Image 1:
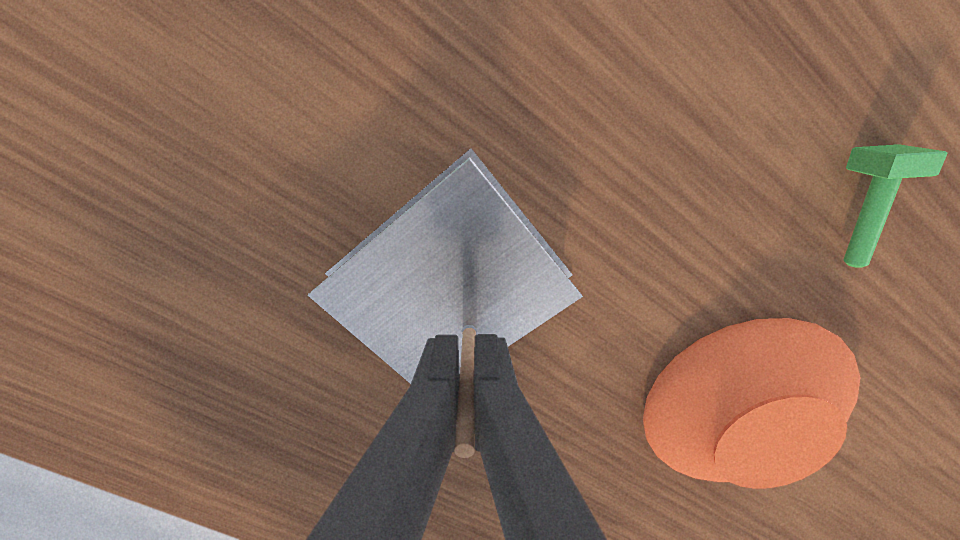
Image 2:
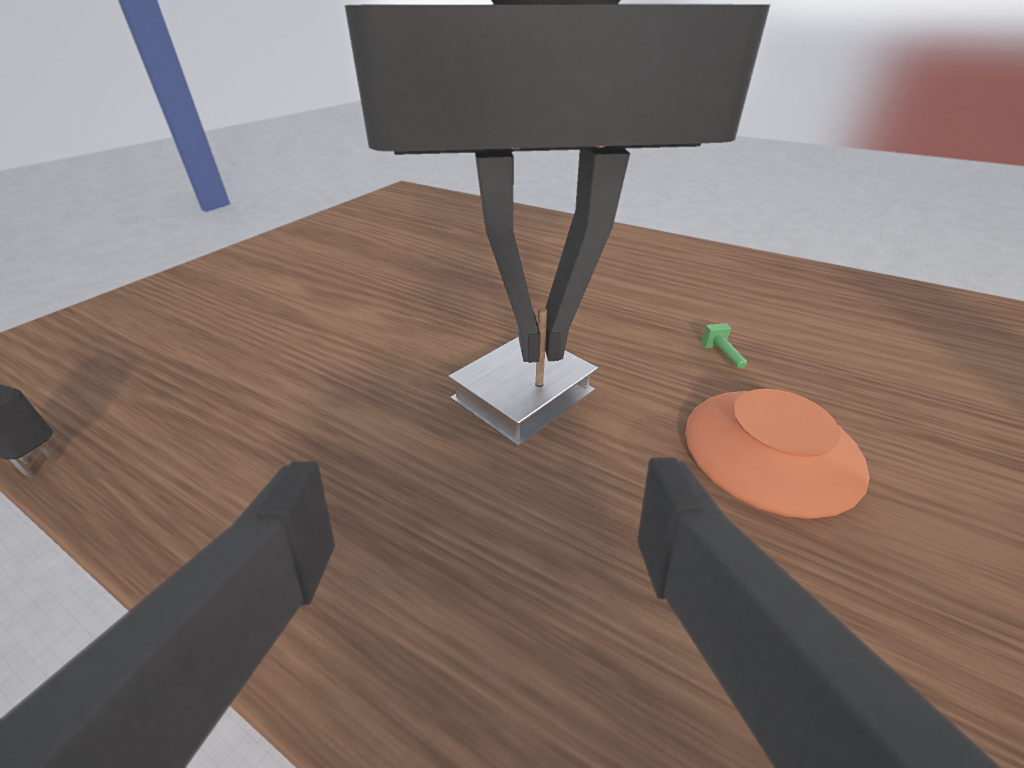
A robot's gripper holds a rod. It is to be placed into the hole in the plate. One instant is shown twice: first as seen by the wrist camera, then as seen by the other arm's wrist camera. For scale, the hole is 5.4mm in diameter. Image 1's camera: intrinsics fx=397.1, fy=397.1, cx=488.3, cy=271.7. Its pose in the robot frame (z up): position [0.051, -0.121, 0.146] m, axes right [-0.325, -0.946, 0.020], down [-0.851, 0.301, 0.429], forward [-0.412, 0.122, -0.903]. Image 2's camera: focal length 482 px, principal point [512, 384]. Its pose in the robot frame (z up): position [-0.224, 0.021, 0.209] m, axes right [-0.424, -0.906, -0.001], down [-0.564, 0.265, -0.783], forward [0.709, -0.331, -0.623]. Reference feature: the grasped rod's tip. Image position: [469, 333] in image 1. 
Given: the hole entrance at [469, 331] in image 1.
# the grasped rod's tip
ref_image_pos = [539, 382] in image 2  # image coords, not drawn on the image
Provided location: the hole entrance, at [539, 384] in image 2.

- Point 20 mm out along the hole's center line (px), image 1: [467, 367]
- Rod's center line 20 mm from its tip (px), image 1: [467, 370]
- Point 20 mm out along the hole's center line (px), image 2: [540, 357]
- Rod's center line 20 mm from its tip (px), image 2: [540, 355]
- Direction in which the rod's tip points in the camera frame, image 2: [0.00, 0.78, 0.62]
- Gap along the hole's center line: 1.4 mm
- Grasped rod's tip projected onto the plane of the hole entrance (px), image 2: [539, 384]
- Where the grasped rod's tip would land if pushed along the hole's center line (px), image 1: [469, 331]
